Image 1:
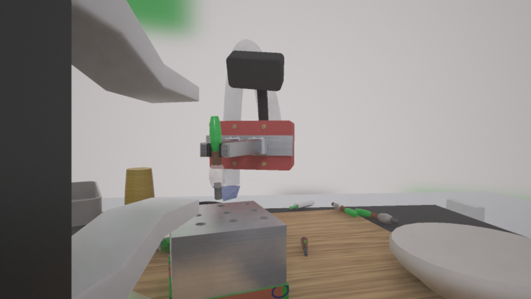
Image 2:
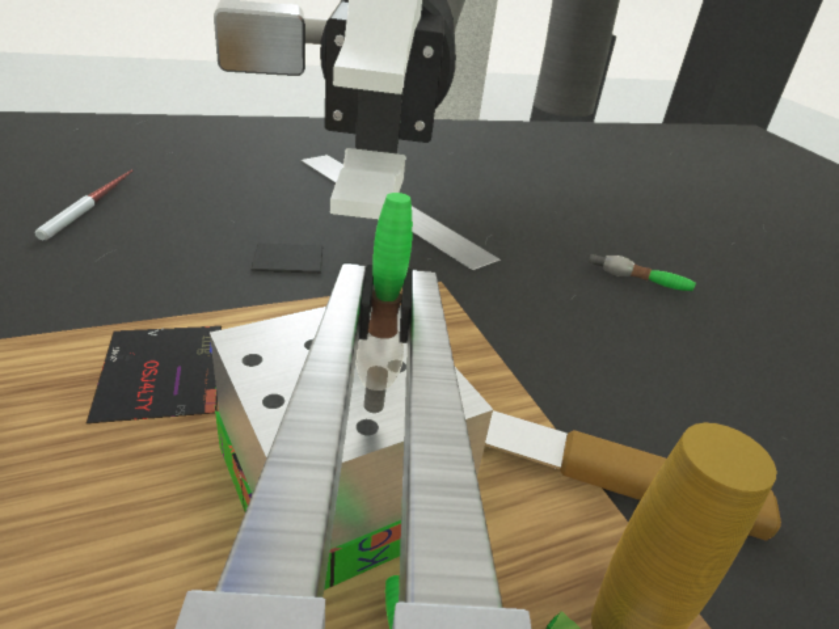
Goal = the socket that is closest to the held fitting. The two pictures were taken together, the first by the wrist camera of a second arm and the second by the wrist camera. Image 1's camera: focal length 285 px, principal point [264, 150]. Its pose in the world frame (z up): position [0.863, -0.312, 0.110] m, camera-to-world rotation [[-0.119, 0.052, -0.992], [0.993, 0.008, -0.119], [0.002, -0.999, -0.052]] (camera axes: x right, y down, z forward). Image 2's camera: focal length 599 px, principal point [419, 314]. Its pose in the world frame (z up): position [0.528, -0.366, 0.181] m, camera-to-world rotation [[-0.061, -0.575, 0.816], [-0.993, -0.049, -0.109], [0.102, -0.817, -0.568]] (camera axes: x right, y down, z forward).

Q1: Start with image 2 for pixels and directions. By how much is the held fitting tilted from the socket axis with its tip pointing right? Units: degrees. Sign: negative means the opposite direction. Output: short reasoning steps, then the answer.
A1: Tip at [373, 406]
50 mm back along its center line: [392, 249]
If it were straight, that would be at [386, 251]
The difference has a component of 6.1 px right
At about 4.23 px/mm, that's 6.1 / 4.23 = 1.4 mm
Its top leans asin(1.4 / 50) = 2° that way, so its tip points left
=> -2

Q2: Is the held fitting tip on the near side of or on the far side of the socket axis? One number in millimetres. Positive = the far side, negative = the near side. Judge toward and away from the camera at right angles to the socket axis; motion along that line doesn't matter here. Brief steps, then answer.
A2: Image 2: tip at [373, 406], socket at [367, 427]
Image 1: tip at [218, 198], socket at [221, 205]
Let g be the gap along the axis, d the offset away from image 2's camera, and s the offset to the right in image 2
s ≈ 1.4 mm
In image 2 it looks 5.8 mm out along the axis: 0.7 g + 0.72 d = 5.8
In image 1 it looks 5.3 mm out along the axis: 0.97 g - 0.23 d + 0.08 s = 5.3
Solving: g = 5.9 mm, d = 2.3 mm
=> 2.3

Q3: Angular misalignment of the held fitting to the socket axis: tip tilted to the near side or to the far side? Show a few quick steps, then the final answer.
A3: If it were straight, the held fitting would be seen about 46° from end-on
It's seen about 48° from end-on
Its top leans 48 - 46 = 2° to the far side, so its tip points to the near side
=> near side

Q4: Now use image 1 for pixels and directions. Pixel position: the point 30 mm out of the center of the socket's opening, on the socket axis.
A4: [220, 167]

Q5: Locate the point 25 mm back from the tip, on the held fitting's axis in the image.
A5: [216, 166]

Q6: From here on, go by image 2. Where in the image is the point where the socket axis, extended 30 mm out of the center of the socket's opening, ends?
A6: [373, 344]

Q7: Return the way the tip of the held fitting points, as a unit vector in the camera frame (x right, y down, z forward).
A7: [-0.13, 0.83, 0.54]

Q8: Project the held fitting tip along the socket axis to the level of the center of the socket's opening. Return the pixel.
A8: [372, 421]

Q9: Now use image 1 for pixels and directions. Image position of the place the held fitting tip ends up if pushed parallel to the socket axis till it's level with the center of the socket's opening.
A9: [218, 206]

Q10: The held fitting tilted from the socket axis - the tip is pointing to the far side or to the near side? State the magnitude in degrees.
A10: far side, 1°

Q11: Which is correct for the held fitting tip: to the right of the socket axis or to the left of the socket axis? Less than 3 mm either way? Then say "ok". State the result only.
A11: ok
